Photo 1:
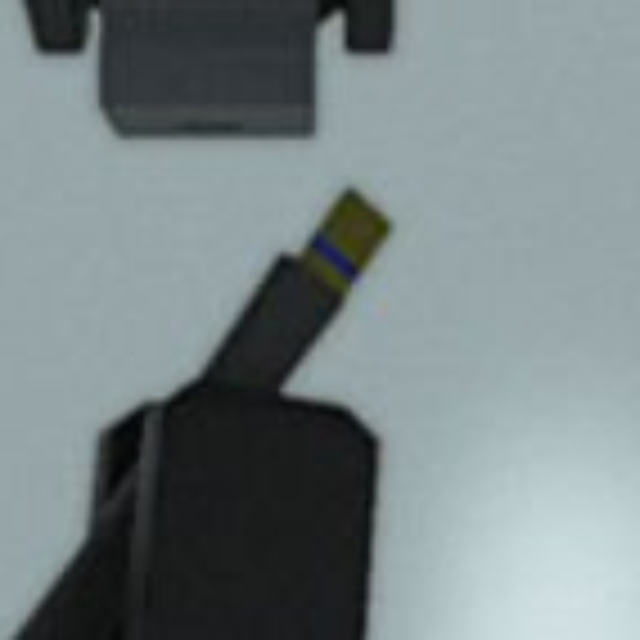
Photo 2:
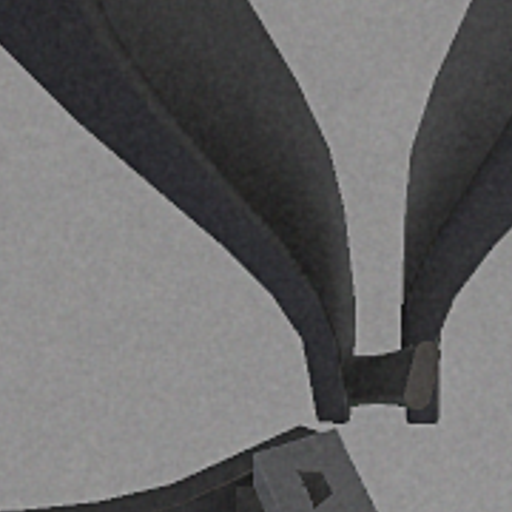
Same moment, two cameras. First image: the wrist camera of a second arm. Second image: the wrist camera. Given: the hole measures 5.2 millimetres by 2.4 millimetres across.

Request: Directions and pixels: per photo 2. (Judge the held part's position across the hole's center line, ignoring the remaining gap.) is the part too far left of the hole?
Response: no
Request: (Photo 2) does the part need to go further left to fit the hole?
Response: yes
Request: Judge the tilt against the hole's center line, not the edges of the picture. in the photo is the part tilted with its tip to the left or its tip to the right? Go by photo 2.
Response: left
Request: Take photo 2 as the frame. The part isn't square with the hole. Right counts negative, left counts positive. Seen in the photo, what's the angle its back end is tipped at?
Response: -9°
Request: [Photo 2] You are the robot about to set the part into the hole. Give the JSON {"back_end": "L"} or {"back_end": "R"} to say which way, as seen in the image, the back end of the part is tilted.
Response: {"back_end": "R"}
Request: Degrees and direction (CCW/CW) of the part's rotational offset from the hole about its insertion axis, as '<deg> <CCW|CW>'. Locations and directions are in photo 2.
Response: 33 CW
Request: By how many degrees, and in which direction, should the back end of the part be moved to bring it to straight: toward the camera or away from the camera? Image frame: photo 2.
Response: 34°, away from the camera
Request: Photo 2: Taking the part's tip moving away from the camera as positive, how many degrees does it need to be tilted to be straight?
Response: -34°
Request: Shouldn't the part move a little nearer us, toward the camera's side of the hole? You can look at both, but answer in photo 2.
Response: Yes
